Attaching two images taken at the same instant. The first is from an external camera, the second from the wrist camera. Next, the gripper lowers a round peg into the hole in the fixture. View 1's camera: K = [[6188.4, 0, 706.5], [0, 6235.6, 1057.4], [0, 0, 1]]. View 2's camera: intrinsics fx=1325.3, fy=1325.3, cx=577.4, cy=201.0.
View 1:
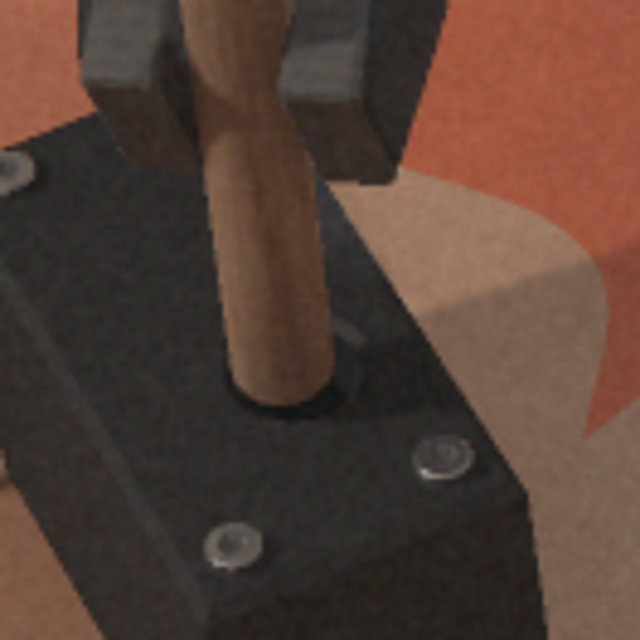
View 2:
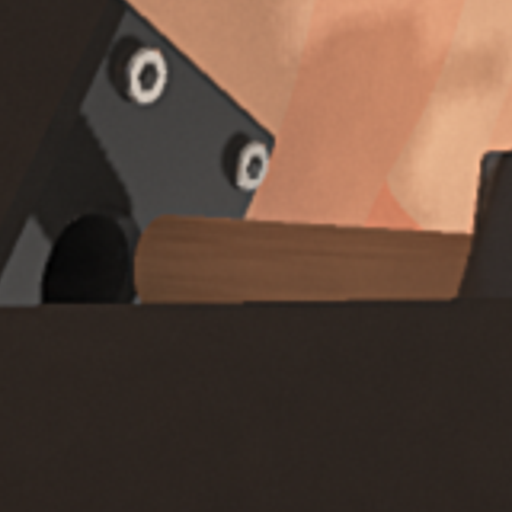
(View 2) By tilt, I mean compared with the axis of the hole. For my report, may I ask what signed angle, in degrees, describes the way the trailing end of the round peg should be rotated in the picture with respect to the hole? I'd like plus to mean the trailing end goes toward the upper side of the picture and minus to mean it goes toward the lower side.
-9.5°
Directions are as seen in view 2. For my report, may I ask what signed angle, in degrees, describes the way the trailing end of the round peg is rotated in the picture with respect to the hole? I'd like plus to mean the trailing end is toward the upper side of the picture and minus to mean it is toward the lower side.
+9.5°
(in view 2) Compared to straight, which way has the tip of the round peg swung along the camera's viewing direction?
Toward the camera
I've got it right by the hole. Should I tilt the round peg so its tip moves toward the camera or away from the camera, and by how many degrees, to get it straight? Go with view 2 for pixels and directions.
Tip away from the camera, 2.6°
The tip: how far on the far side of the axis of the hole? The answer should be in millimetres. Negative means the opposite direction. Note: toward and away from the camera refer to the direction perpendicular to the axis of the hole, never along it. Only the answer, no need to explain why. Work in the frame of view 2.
+3
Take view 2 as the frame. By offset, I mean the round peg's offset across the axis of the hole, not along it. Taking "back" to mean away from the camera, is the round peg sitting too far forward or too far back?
too far back
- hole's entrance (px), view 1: (298, 366)
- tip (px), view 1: (282, 361)
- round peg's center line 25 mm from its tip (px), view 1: (261, 198)
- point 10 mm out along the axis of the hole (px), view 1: (284, 289)
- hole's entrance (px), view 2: (94, 276)
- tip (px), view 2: (163, 264)
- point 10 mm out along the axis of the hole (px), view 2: (184, 301)
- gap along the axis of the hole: 5 mm
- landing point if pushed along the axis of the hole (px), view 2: (122, 253)
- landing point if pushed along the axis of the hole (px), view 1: (289, 398)
